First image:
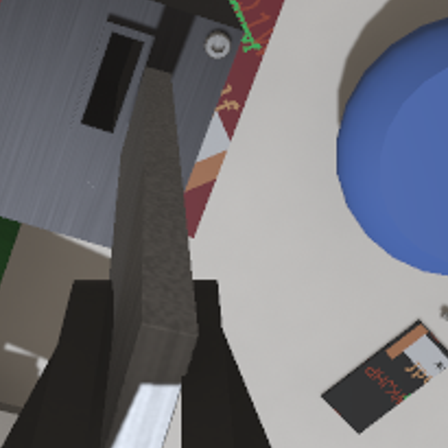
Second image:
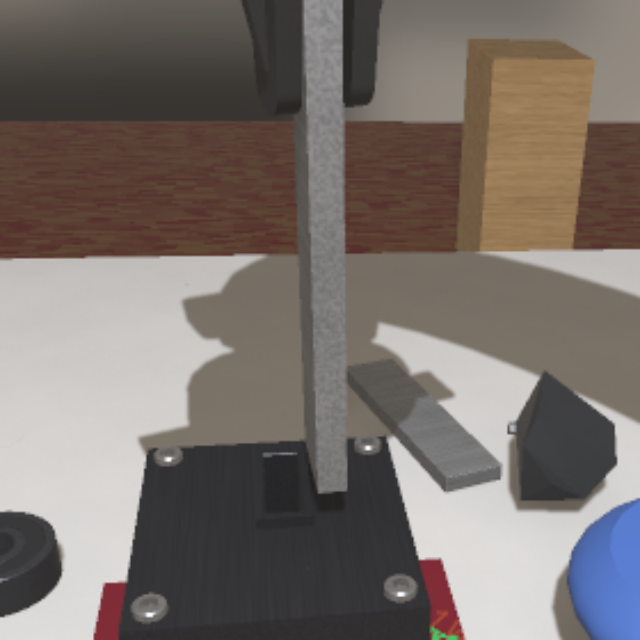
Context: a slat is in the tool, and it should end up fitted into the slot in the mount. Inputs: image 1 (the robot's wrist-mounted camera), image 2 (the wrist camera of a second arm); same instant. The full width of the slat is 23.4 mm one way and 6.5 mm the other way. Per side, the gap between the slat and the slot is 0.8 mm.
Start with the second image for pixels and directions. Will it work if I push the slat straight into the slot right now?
Not yet. Turn the slat 3° clockwise, as seen from its rear end. Move the slat 10.1 mm to the left and 2.7 mm further from the camera. Then push it straight in.
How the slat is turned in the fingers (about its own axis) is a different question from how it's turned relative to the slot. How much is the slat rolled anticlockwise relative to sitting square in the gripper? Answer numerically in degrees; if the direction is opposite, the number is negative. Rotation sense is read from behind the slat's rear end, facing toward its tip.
-16
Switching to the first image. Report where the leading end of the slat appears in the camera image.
[145, 113]
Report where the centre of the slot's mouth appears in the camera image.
[112, 83]
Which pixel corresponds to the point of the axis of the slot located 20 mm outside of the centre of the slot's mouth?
[107, 111]
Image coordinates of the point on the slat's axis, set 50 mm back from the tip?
[144, 211]
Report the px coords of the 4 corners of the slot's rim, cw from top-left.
[112, 32], [143, 42], [111, 132], [82, 122]
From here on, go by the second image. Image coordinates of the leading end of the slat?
[325, 465]
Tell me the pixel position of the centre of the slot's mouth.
[282, 481]
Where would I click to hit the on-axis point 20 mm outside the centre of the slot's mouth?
[278, 406]
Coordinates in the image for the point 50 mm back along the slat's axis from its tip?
[320, 254]
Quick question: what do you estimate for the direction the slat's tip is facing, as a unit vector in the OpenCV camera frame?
[-0.03, 0.86, 0.51]
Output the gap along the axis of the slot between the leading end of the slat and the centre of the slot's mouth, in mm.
5.6 mm
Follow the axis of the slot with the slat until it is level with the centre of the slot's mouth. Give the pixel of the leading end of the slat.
[325, 485]
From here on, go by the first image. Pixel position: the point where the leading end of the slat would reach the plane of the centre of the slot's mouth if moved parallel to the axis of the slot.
[145, 106]
